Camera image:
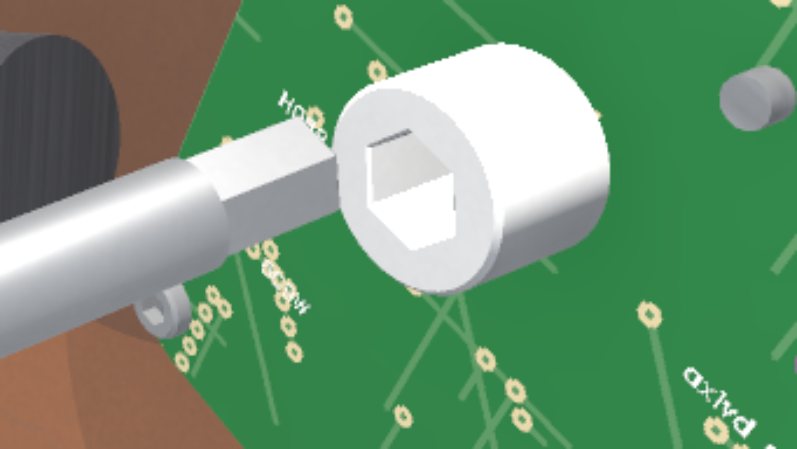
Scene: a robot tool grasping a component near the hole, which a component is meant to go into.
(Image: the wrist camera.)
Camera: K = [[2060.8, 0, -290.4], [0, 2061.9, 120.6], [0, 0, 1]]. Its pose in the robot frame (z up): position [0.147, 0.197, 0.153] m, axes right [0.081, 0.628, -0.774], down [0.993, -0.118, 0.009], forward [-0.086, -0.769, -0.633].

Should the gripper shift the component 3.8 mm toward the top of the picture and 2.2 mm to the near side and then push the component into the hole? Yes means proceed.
No. That move goes the wrong way. Swing the component's tail end 3 degrees to the near side, pivoting on its tip. Move the component 3.8 mm toward the bottom of the picture and 2.2 mm to the near side. Then push it straight in.
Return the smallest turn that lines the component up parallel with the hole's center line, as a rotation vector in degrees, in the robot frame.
[-3, -2, 0]
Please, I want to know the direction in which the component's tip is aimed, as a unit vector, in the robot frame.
[-0.26, 0.30, -0.92]
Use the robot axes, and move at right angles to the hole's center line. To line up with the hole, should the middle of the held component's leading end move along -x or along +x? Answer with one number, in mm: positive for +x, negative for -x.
3.3
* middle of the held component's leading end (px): (307, 167)
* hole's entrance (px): (409, 190)
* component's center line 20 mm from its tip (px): (66, 264)
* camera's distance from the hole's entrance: 14.6 cm
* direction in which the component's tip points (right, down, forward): [0.88, -0.30, 0.37]
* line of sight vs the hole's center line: 48 degrees
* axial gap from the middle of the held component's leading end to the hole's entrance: 5.4 mm
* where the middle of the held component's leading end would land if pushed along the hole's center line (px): (366, 146)
